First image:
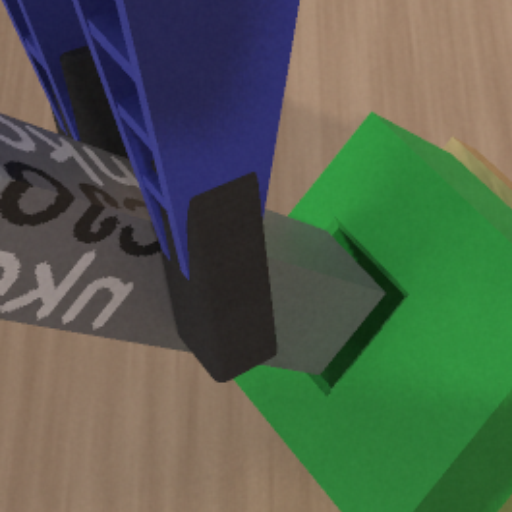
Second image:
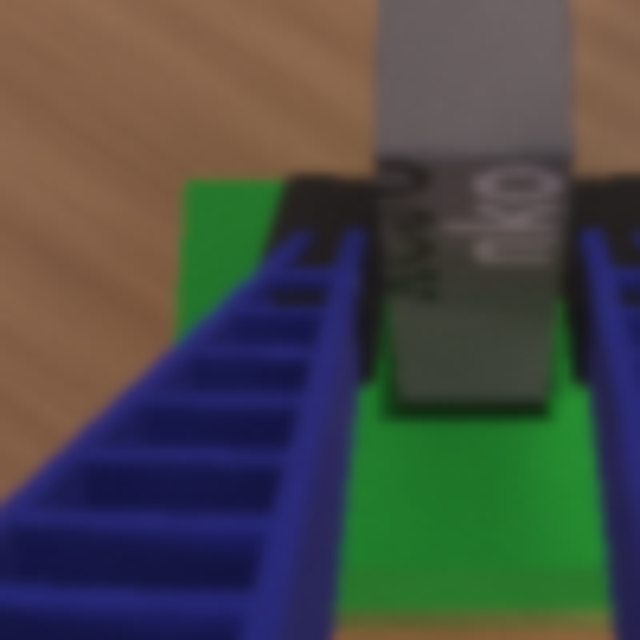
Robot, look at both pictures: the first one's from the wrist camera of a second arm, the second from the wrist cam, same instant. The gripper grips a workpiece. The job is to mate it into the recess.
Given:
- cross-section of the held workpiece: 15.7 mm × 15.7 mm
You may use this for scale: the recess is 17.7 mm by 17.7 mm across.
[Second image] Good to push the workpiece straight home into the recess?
Yes. It's lined up and straight, so slide it straight in.
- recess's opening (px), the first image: [331, 304]
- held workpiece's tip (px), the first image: [324, 301]
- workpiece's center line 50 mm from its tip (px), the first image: [40, 225]
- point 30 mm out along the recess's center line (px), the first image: [183, 266]
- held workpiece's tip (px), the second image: [473, 334]
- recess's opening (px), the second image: [469, 337]
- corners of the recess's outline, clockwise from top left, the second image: [390, 263], [548, 263], [551, 414], [387, 414]
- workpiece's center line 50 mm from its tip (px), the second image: [473, 139]
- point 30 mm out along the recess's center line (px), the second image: [468, 232]
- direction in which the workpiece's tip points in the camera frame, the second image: [0.00, 0.46, 0.89]
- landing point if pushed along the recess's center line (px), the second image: [473, 338]
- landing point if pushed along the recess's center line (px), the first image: [329, 303]
